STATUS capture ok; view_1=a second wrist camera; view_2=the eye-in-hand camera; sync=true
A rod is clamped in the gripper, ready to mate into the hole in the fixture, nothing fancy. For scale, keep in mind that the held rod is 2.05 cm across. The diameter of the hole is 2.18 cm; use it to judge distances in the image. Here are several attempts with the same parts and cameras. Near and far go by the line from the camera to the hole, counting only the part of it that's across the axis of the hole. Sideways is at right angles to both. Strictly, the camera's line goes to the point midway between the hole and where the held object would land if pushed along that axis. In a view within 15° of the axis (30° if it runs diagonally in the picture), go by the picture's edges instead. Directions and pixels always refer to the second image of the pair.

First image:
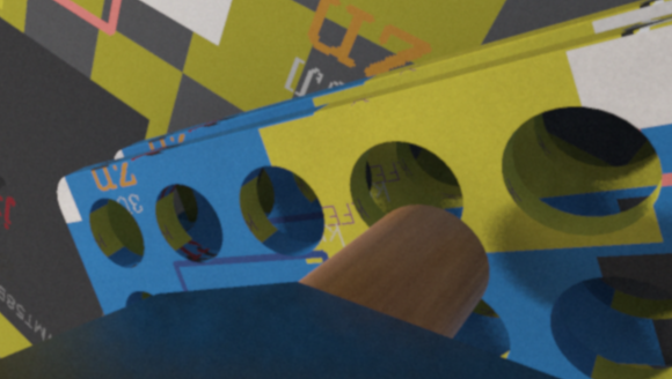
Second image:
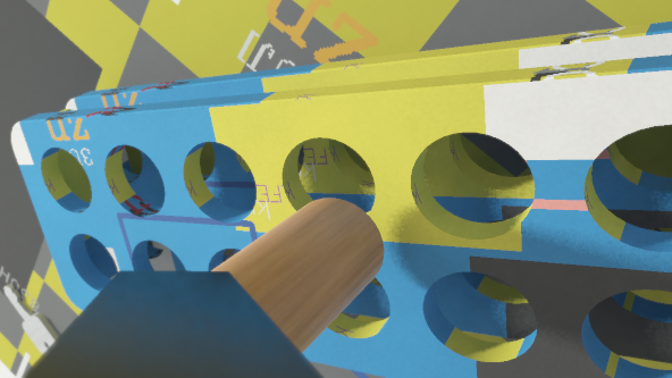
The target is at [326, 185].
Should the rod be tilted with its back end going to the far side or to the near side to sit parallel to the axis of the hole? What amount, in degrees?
far side, 5.1°
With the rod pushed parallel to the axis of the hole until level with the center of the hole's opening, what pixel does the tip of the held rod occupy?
[355, 223]

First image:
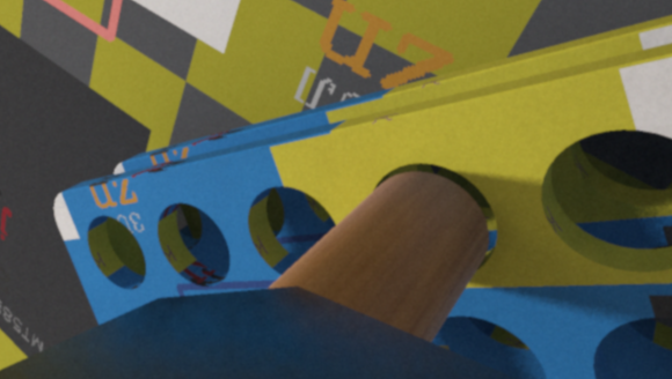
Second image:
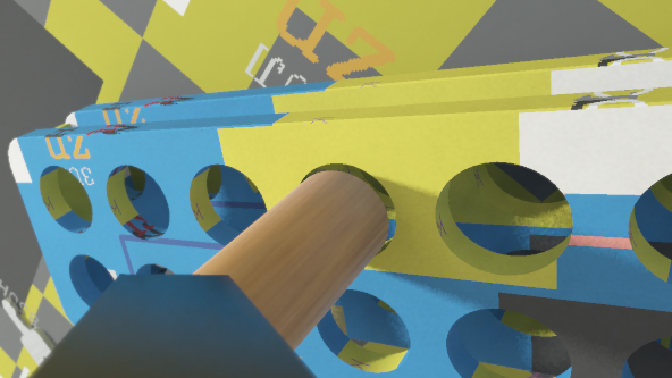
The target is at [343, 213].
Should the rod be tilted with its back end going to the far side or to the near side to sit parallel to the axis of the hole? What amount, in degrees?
0.0°
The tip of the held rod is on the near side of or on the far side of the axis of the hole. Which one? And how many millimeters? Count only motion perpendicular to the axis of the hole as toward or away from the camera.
0.0 mm
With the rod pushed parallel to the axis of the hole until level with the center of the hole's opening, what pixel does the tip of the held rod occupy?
[343, 213]

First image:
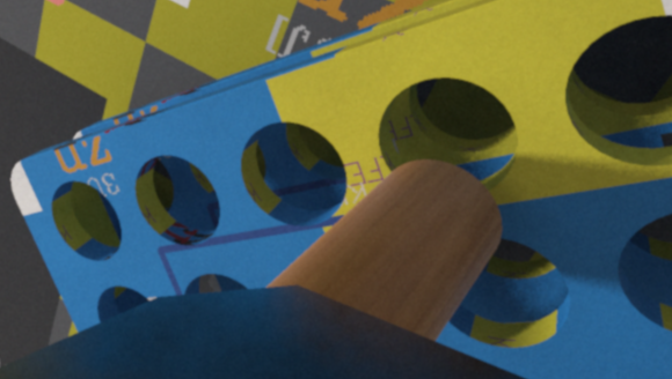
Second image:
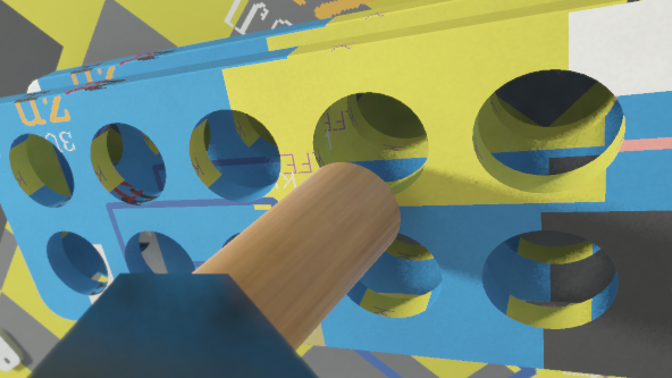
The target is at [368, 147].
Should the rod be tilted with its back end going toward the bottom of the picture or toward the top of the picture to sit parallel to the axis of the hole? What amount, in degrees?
up, 2.6°
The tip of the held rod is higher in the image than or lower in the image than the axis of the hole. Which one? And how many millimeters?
lower, 11.7 mm
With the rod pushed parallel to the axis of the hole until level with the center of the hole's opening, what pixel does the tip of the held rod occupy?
[356, 199]

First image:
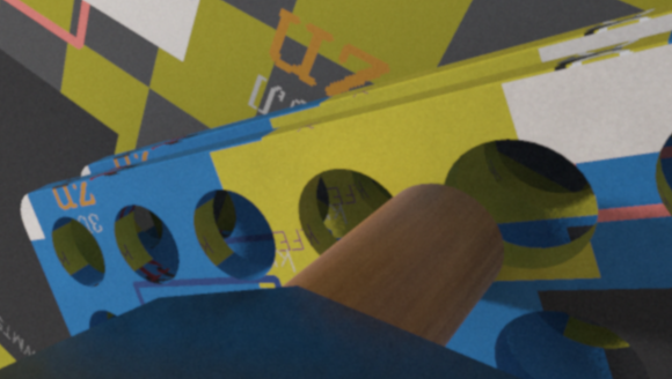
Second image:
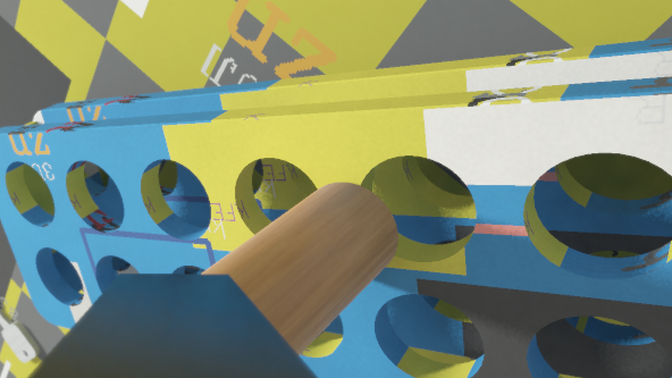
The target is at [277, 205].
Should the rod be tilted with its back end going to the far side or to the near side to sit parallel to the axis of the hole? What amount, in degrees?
far side, 0.1°
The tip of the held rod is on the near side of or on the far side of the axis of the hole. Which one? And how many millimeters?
near side, 9.3 mm
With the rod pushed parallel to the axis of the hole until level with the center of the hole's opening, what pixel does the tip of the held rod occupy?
[350, 228]

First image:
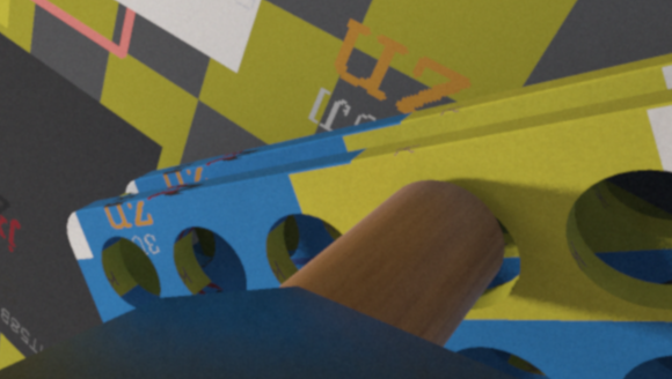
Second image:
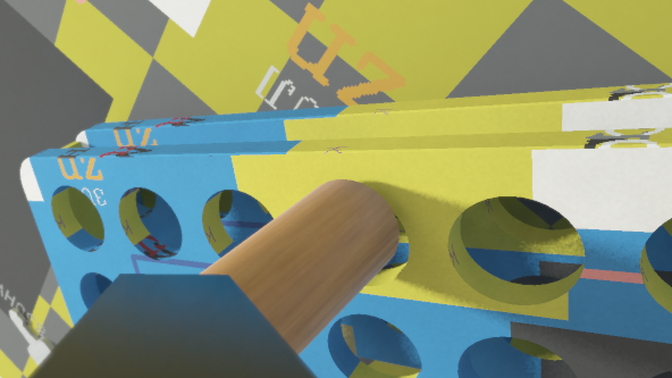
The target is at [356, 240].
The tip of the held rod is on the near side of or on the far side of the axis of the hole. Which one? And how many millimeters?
near side, 3.6 mm
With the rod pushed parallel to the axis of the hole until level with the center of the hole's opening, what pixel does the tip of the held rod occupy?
[355, 220]

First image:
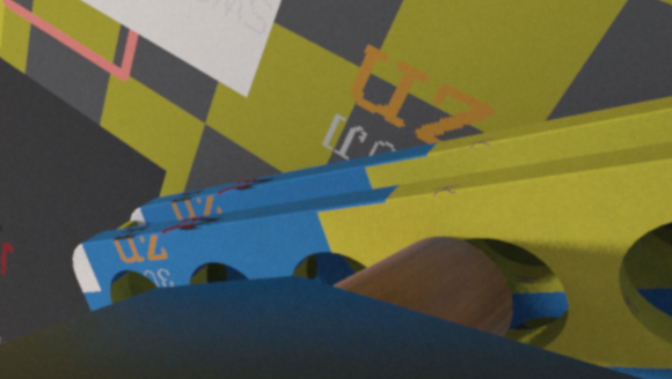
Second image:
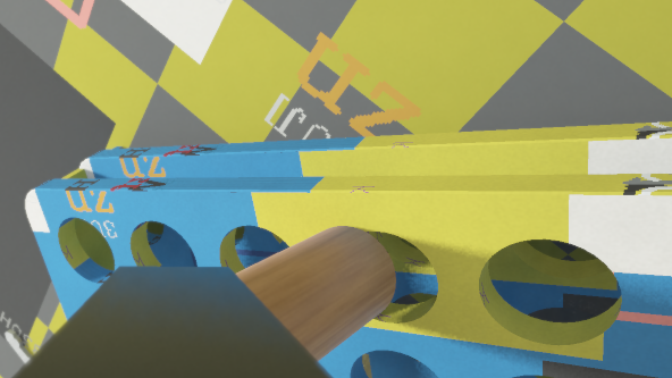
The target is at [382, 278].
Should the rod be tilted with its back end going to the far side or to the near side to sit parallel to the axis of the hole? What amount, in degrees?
far side, 8.4°
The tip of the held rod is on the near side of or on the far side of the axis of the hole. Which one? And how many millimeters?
far side, 2.0 mm
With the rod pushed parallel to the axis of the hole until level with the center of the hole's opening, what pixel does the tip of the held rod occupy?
[352, 267]
